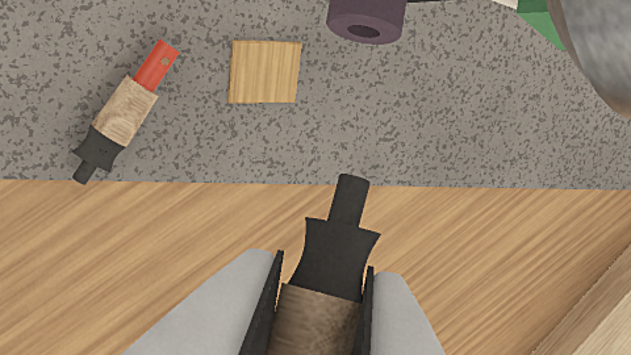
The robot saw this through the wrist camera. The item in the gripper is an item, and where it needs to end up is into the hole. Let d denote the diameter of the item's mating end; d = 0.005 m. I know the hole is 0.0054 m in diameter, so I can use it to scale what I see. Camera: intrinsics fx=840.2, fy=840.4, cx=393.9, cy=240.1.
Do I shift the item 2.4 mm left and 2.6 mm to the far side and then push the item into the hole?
Not yet. Swing the item's back end 6 deg right and 2 deg to the near side, pivoting on its tip. Then make that move, and slide it straight in.
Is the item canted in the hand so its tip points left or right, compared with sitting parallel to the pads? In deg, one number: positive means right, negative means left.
5
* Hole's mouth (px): (363, 31)
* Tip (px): (355, 177)
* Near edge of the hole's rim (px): (364, 25)
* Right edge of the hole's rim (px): (379, 34)
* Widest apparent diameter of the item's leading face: 32 px
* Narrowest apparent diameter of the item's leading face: 4 px
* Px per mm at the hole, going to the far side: 2.1
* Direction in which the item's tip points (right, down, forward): [0.26, -0.96, 0.08]
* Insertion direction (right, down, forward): [0.15, -0.98, 0.11]
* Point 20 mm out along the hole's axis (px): (344, 151)
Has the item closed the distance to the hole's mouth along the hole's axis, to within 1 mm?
No
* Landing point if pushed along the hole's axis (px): (378, 28)
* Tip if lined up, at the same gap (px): (339, 178)
